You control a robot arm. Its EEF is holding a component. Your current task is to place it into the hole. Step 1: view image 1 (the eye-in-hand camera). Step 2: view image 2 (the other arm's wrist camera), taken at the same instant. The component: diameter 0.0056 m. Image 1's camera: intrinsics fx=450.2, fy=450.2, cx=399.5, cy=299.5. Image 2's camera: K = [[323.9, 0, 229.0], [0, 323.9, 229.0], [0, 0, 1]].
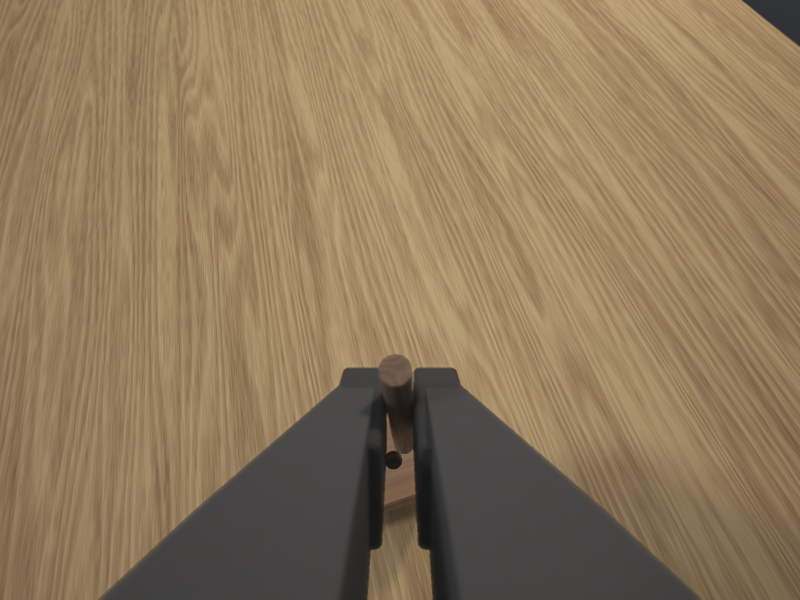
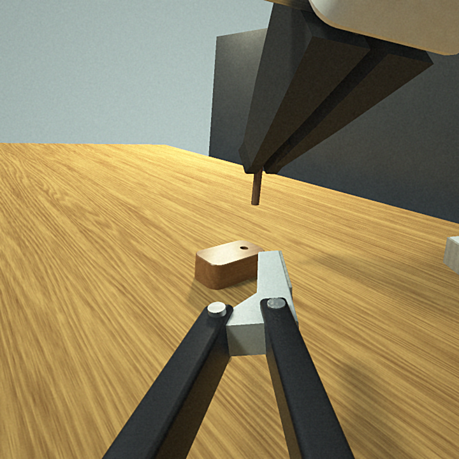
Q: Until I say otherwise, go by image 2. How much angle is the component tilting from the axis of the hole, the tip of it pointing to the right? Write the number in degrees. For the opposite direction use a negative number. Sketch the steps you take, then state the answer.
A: Tip at (255, 204)
20 mm back along its center line: (257, 175)
If it were straight, that would be at (258, 175)
The difference has a component of 0.6 px to the left
At about 1.51 px/mm, that's 0.6 / 1.51 = 0.4 mm
Its upper end leans asin(0.4 / 20) = 1° that way, so its tip points to the right
Answer: 1

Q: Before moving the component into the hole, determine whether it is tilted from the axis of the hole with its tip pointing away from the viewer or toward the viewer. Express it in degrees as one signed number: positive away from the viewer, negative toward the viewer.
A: 2

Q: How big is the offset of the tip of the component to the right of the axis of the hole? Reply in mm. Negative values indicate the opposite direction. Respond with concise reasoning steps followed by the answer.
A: Tip at (255, 204), hole at (244, 248)
Gap along the axis ≈ 33.4 mm
Pushed straight in, it lands at (249, 248)
Its miss has a component of 5.6 px to the right
Scale that way ≈ 1.39 px/mm
Offset = 5.6 / 1.39 = 4.0 mm
Answer: 4.0
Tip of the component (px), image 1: (404, 443)
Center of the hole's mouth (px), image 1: (393, 460)
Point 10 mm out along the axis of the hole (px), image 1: (392, 453)
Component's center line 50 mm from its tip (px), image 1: (396, 382)
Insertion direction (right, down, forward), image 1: [0.00, 0.51, 0.86]
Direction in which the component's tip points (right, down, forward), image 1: [0.03, 0.49, 0.87]
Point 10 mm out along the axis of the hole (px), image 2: (245, 235)
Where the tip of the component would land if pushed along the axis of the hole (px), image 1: (403, 466)

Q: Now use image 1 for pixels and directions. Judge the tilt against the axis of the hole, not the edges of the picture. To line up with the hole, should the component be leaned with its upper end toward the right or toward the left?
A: Its upper end should be leaned toward the right.

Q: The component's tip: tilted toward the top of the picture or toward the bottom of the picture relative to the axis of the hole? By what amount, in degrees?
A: Up, 1°
